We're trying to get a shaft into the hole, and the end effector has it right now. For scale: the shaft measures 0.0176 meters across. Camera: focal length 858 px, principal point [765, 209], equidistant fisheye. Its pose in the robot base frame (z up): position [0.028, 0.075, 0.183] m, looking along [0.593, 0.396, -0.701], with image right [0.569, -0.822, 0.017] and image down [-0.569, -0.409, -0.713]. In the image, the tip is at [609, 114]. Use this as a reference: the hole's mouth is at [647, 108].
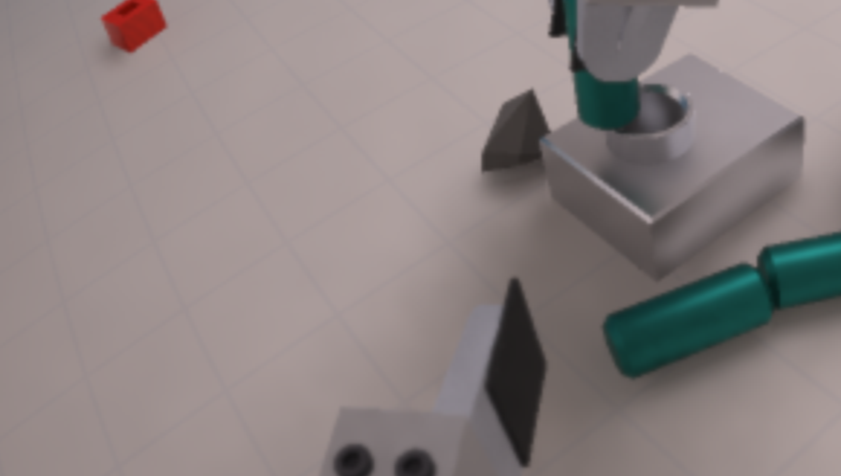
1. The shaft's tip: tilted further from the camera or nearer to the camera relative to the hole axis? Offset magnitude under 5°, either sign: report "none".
none
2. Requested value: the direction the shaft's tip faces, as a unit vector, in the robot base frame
[0.01, 0.03, -1.00]
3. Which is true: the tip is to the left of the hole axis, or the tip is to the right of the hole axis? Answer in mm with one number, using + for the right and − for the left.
-11
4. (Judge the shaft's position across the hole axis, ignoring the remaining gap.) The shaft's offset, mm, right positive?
-11 mm
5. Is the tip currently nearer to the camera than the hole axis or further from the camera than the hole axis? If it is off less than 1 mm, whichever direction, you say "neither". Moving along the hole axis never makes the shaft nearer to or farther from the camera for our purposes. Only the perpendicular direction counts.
nearer
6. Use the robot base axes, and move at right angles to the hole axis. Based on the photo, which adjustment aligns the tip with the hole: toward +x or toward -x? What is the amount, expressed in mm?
+x, 10 mm
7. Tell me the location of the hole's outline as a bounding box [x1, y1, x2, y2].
[613, 87, 682, 130]
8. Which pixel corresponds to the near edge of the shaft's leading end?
[610, 130]
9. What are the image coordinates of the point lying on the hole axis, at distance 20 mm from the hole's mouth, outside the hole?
[642, 49]
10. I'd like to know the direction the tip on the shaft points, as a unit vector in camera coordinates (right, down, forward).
[-0.04, 0.70, 0.72]
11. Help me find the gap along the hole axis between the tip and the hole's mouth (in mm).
2 mm
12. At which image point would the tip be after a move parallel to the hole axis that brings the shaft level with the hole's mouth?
[610, 120]
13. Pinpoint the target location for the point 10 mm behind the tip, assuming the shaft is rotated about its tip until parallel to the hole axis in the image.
[605, 85]
